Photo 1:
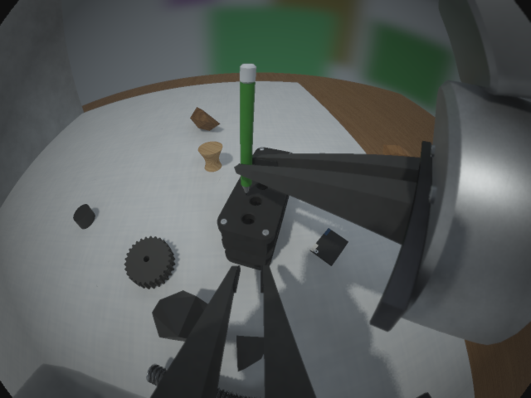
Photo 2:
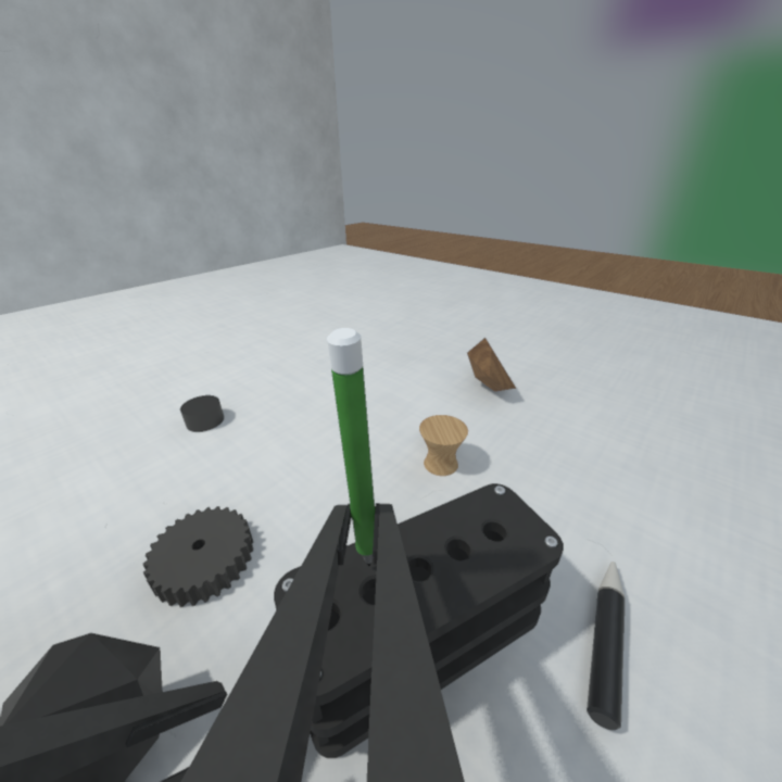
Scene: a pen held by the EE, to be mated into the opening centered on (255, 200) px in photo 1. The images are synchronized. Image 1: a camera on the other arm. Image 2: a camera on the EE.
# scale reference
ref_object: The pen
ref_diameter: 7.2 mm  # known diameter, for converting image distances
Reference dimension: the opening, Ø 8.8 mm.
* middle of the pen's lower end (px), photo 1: (246, 194)
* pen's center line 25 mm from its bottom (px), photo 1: (246, 168)
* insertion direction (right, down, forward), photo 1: [-0.04, 0.67, 0.74]
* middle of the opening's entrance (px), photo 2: (374, 589)
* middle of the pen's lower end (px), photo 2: (369, 565)
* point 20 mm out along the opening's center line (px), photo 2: (372, 551)
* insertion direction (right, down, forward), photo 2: [0.01, 0.86, 0.51]
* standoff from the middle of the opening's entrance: 1.9 mm
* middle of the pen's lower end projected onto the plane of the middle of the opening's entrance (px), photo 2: (369, 568)
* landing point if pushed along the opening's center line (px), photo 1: (246, 196)

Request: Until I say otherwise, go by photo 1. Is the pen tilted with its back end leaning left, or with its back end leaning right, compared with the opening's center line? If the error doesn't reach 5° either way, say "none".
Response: none

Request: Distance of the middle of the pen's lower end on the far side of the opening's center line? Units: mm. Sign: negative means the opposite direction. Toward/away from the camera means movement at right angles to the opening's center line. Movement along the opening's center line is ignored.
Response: 3.7

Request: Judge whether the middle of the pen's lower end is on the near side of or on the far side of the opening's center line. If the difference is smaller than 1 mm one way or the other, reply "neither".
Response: far side

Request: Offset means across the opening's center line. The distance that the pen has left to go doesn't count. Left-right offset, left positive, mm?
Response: 6.7 mm

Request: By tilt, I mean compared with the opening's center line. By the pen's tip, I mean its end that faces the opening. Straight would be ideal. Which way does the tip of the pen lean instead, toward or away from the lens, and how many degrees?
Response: Away from the lens, 3°

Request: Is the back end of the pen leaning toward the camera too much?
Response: Yes
